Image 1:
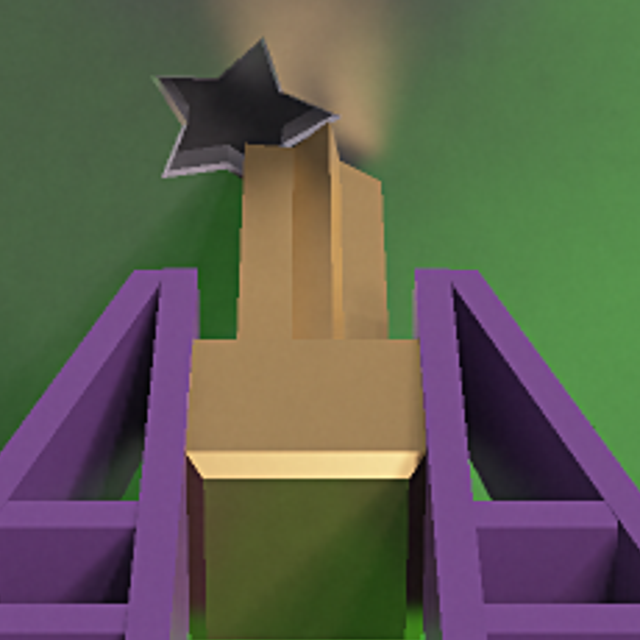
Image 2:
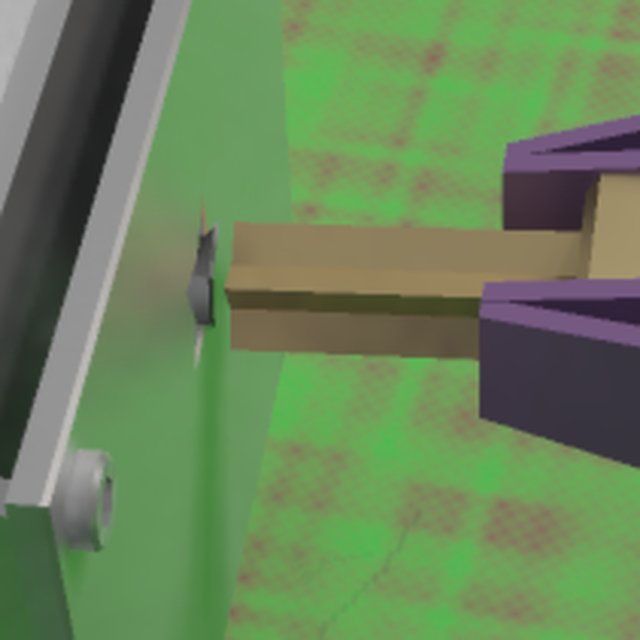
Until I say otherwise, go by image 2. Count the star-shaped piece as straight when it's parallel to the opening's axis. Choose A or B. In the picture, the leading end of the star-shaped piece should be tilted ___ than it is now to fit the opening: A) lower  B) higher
B

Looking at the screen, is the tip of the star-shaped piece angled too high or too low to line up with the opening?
Too low

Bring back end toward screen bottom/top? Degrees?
Toward screen bottom, 2°

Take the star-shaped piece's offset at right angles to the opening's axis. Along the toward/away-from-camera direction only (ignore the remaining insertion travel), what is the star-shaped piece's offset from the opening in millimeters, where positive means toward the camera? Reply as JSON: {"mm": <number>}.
{"mm": -6.0}
